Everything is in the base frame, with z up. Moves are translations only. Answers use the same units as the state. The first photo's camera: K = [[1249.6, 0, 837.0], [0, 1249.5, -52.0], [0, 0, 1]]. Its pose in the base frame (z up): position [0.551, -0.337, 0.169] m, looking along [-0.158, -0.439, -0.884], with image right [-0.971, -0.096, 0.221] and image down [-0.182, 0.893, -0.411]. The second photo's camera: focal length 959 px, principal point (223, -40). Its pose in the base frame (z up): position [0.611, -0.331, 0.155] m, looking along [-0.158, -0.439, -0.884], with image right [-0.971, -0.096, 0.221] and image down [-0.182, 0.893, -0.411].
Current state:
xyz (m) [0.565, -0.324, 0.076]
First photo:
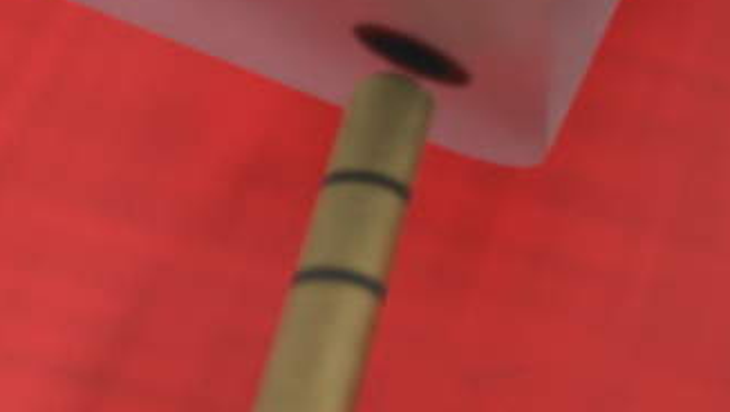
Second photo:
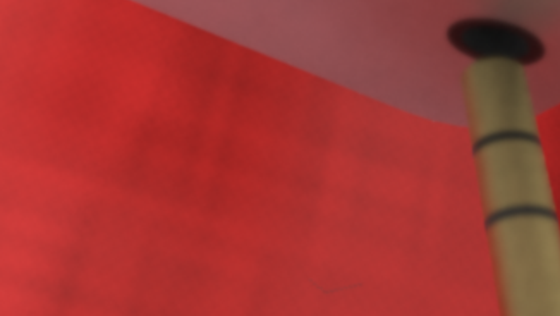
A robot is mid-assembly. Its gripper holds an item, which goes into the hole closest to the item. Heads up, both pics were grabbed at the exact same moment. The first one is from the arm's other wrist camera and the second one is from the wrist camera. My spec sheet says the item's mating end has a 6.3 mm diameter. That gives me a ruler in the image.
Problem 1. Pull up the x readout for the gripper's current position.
0.565

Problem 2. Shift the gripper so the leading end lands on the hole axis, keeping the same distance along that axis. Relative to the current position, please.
[0.000, 0.000, 0.000]
